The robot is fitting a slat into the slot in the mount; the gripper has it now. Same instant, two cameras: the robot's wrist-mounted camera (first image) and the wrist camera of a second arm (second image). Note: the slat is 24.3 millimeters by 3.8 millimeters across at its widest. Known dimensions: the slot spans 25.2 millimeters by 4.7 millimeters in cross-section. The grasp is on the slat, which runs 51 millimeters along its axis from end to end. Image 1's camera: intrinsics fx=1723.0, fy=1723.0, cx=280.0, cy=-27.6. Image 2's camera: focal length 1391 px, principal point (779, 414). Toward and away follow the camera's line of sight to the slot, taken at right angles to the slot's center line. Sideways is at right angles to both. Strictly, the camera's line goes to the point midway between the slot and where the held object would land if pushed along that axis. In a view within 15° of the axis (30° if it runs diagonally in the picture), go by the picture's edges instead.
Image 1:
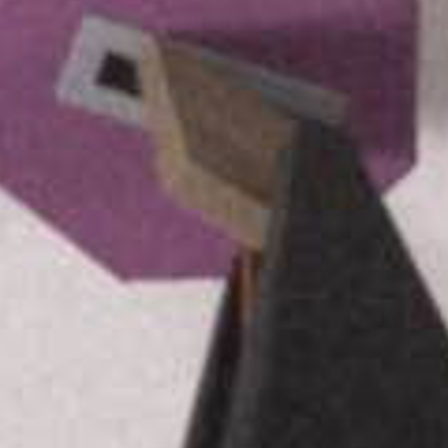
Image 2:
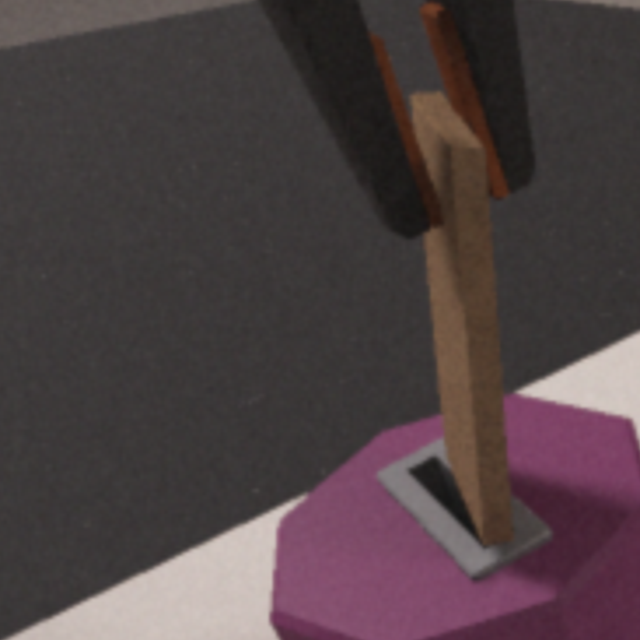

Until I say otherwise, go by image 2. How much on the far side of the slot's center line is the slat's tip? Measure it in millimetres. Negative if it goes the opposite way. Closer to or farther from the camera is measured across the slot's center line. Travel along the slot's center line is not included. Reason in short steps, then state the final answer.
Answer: Image 2: tip at (478, 497), slot at (458, 499)
Image 1: tip at (232, 100), slot at (202, 101)
Let g be the gap along the axis, d the offset away from image 2's camera, and s the offset to the right in image 2
s ≈ 2.5 mm
In image 2 it looks -0.7 mm out along the axis: 0.83 g + 0.56 d = -0.7
In image 1 it looks 3.6 mm across the axis (right is positive): -0.84 d + 0.54 s = 3.6
Solving: g = 1.0 mm, d = -2.7 mm
Answer: -2.7

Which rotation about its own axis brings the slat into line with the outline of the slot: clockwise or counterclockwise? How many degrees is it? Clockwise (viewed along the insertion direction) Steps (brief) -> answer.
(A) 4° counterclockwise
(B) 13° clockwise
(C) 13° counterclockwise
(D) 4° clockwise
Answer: Across its tip, its midline runs from (464, 500) to (492, 495)
Matched to the slot, that would run from (465, 501) to (491, 493)
So it's rolled about 13° clockwise
Answer: C

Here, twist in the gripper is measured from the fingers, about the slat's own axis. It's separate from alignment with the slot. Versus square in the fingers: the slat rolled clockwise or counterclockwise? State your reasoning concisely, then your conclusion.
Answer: Across its tip, its midline runs from (464, 500) to (492, 495)
Square in the fingers, that would run from (465, 501) to (491, 493)
So it's rolled about 14° clockwise
Answer: Clockwise

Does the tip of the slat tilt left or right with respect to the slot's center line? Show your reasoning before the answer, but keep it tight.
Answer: Tip at (478, 497)
50 mm back along its center line: (446, 129)
If it were straight, that would be at (347, 154)
The difference has a component of 103.3 px right
At about 8.85 px/mm, that's 103.3 / 8.85 = 11.7 mm
Its rear end leans asin(11.7 / 50) = 14° that way, so its tip points left
Answer: Left

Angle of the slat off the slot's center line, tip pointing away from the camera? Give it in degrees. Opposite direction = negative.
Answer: -2

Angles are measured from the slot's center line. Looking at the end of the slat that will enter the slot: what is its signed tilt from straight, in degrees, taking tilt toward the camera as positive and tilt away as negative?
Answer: 2°

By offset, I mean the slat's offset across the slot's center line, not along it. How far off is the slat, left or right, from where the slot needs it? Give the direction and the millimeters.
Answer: 2.5 mm right

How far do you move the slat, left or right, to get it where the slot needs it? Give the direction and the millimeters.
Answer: 2.5 mm left
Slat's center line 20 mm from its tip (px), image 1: (252, 147)
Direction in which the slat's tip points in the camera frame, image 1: [-0.13, -0.17, 0.98]
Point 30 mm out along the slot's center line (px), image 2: (384, 310)
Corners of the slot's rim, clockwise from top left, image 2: (405, 470), (435, 454), (516, 531), (484, 549)
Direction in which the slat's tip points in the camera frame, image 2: [-0.03, 0.88, 0.47]
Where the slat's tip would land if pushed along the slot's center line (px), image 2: (480, 503)
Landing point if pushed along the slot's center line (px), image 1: (232, 96)

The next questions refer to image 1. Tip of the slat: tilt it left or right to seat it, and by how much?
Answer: Right by 6°
